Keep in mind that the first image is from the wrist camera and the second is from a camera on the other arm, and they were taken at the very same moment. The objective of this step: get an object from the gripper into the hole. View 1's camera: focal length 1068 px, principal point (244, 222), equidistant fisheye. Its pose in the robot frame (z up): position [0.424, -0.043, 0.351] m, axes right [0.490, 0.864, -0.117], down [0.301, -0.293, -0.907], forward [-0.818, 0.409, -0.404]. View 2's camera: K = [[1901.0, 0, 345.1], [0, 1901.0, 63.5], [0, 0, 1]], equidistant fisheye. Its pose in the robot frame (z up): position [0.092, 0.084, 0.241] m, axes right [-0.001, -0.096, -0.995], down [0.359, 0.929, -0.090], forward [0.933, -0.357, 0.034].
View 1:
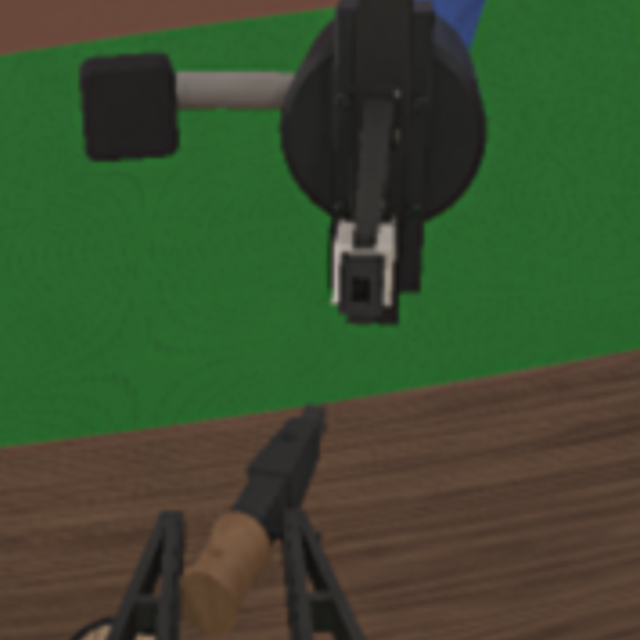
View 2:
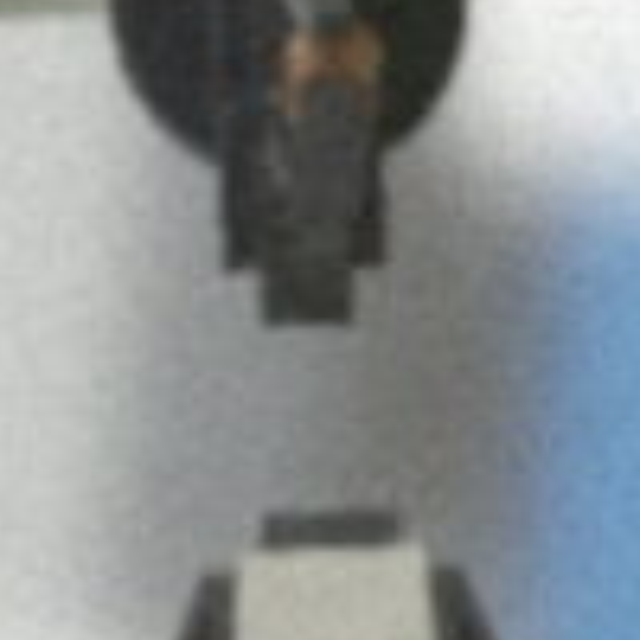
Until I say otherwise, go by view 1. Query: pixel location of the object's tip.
(317, 416)
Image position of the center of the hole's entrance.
(360, 291)
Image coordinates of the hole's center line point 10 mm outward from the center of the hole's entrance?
(357, 310)
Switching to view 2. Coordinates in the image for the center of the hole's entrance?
(331, 559)
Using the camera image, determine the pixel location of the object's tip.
(320, 265)
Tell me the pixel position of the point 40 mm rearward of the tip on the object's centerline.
(333, 82)
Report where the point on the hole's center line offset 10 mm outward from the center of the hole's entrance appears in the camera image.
(329, 499)
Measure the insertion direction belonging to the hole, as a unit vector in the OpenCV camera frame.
[0.03, 0.30, -0.95]
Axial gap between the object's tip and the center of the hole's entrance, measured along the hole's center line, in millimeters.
54 mm
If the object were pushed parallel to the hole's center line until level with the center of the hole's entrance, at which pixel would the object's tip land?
(329, 518)
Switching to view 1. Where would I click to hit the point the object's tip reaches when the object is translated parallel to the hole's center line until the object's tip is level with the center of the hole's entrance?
(341, 289)
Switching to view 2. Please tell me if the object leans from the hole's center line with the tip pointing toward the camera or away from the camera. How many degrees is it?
away, 12°
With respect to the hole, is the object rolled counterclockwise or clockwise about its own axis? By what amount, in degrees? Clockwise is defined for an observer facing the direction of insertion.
Can't tell exactly from this view: probably between 5° clockwise and 26° counterclockwise. A closer look or another angle would help.
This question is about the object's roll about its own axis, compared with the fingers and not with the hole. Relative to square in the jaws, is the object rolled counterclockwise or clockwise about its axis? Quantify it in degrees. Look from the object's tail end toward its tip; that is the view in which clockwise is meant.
Unclear from this view: somewhere between 4° clockwise and 28° counterclockwise. A closer look or another angle would help.
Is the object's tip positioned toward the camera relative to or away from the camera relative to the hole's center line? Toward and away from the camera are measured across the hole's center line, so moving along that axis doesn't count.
toward
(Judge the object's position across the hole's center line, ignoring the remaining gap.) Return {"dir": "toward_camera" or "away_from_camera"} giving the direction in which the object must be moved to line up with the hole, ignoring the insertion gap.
{"dir": "away_from_camera"}
